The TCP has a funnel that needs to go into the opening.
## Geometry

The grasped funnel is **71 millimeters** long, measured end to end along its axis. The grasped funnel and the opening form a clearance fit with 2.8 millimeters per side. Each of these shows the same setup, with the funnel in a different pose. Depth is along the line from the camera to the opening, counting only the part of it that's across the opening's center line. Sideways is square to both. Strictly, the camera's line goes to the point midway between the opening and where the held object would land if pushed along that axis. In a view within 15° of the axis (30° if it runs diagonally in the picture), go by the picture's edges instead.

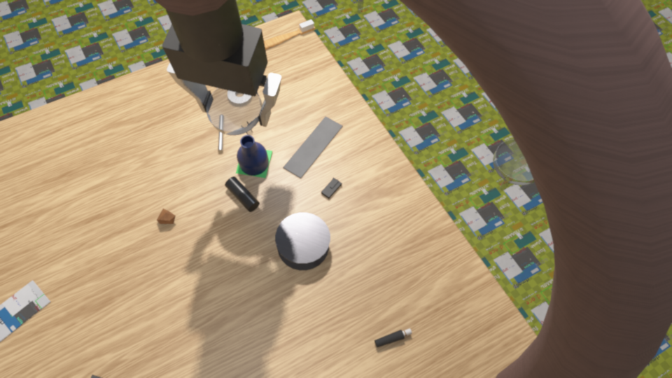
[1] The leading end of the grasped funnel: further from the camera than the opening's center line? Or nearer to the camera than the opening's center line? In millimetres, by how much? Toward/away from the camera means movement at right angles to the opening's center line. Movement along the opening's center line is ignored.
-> Further, 3.7 mm
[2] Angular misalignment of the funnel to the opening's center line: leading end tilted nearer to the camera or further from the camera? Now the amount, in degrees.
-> Further, 1°
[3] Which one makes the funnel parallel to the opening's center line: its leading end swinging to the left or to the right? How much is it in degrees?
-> Left, 7°
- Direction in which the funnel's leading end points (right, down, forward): [0.10, 0.31, 0.94]
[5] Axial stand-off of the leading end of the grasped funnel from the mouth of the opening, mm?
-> Unclear at this size: roughly 0 to 64 mm. A closer look would settle it.

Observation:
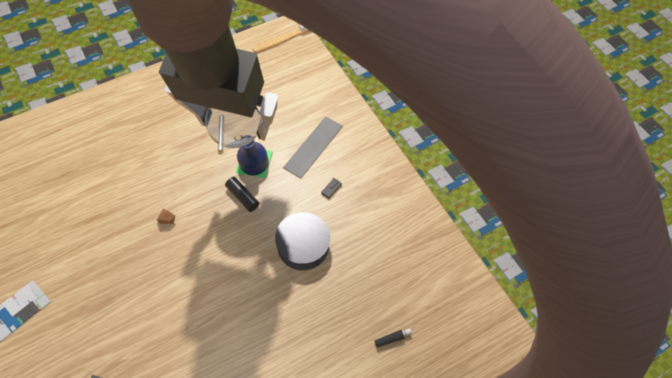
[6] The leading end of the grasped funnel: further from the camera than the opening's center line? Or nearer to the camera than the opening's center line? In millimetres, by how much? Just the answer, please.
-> Nearer, 3.3 mm
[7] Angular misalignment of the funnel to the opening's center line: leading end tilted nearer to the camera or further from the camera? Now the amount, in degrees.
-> Further, 2°
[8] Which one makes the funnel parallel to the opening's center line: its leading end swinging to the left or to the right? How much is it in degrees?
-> Right, 1°
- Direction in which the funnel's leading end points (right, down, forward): [-0.04, 0.33, 0.94]
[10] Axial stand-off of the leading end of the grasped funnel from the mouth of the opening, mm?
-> Unclear at this size: roughly 0 to 52 mm. A closer look would settle it.

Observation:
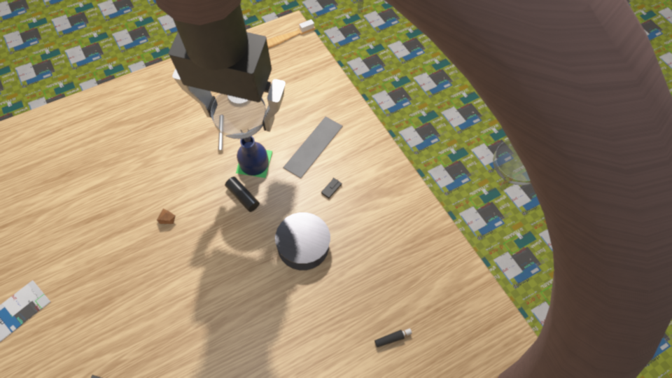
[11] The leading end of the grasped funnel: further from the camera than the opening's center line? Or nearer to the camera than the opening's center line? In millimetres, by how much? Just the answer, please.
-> Further, 1.4 mm
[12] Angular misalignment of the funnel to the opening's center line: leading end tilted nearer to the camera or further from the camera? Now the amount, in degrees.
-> 0°
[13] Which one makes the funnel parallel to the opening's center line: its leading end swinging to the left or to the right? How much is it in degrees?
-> 0°
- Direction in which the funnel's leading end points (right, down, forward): [-0.01, 0.36, 0.93]
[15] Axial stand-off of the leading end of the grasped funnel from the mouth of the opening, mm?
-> Unclear at this size: roughly 0 to 54 mm. A closer look would settle it.

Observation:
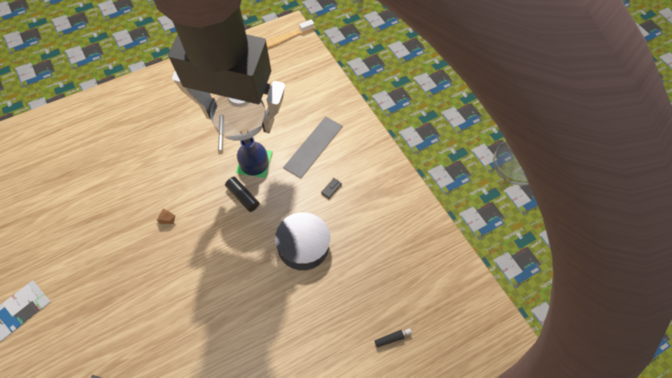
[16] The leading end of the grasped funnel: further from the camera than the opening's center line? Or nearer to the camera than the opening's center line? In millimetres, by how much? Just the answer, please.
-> 0.0 mm
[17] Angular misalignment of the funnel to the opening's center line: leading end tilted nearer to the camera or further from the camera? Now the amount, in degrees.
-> 0°
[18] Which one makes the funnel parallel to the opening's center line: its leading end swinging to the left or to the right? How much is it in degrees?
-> 0°
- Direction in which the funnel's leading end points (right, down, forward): [-0.01, 0.36, 0.93]
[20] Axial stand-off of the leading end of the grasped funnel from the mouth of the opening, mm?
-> Unclear at this size: roughly 0 to 53 mm. A closer look would settle it.

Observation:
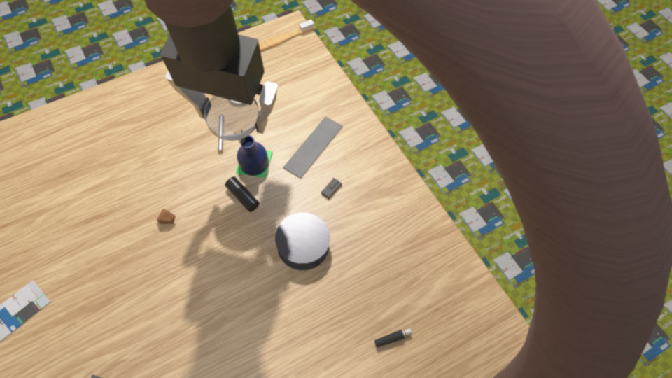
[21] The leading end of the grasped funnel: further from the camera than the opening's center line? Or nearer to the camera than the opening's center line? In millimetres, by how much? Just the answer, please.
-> Further, 2.8 mm
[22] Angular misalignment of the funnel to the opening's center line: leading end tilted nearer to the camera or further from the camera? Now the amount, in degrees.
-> 0°
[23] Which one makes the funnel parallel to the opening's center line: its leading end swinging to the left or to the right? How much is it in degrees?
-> 0°
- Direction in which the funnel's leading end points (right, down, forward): [-0.01, 0.36, 0.93]
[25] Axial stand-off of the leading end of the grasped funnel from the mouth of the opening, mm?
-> Unclear at this size: roughly 0 to 52 mm. A closer look would settle it.

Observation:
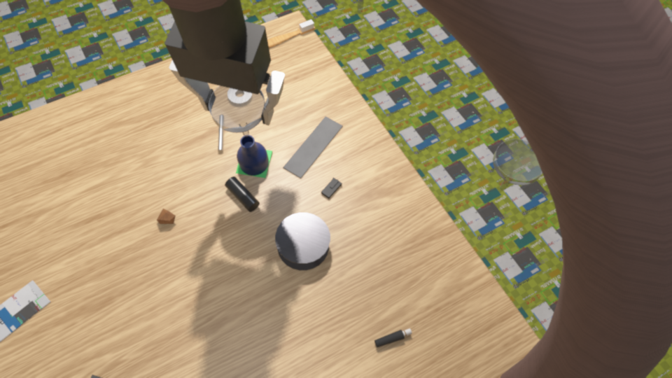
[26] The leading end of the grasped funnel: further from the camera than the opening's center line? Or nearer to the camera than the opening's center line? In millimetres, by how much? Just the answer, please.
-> Further, 2.0 mm
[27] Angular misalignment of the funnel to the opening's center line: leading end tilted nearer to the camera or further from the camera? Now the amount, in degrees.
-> 0°
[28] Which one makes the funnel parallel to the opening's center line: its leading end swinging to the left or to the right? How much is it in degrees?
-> 0°
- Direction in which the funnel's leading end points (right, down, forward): [-0.01, 0.36, 0.93]
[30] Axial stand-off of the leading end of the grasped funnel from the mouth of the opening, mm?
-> Unclear at this size: roughly 0 to 68 mm. A closer look would settle it.
